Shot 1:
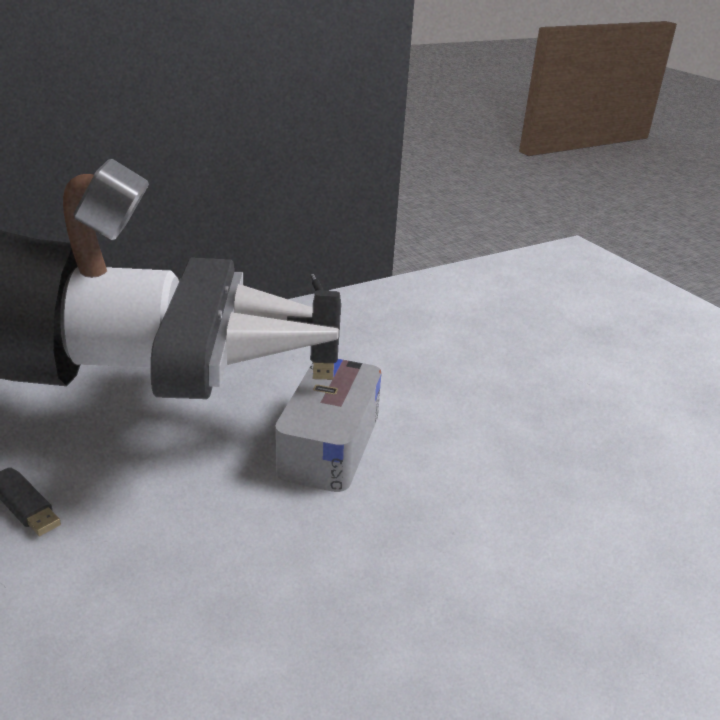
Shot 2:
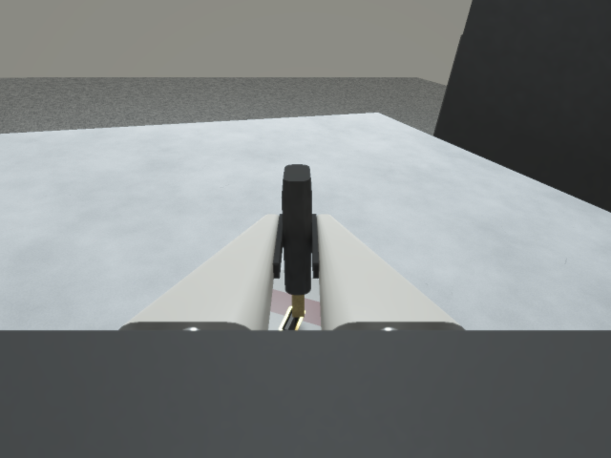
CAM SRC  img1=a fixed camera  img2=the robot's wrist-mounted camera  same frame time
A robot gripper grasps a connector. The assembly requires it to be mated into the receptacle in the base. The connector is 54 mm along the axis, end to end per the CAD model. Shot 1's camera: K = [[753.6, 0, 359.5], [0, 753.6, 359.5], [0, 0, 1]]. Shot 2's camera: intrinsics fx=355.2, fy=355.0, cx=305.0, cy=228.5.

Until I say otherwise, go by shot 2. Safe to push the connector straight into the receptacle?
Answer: No. Tilt the connector's rear end 5° to the right, pivoting on its tip. Turn it 17° clockwise, as seen from its rear end. Shift the connector 1.9 mm to the left and 1.7 mm further from the camera. Then slide it straight in.
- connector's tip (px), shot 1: (322, 377)
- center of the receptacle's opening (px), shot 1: (325, 389)
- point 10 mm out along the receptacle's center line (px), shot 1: (325, 375)
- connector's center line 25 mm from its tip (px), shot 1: (325, 339)
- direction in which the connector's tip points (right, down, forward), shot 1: [-0.07, 0.88, 0.46]
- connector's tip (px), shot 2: (298, 306)
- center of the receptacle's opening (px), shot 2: (292, 320)
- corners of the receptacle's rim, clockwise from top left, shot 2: (291, 307), (303, 311), (293, 333), (281, 329)
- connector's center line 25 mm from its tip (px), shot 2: (297, 251)
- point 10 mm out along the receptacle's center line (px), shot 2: (294, 301)
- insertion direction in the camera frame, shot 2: [-0.08, 0.84, 0.53]
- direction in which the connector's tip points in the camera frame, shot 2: [0.00, 0.86, 0.51]
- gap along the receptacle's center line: 9.4 mm
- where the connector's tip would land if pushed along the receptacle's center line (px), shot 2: (296, 323)
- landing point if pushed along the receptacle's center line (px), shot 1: (322, 391)

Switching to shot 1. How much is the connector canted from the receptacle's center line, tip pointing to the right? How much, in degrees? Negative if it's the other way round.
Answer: -1

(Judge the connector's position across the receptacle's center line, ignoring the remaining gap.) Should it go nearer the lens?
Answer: No

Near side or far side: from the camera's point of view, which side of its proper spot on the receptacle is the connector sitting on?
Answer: Near side
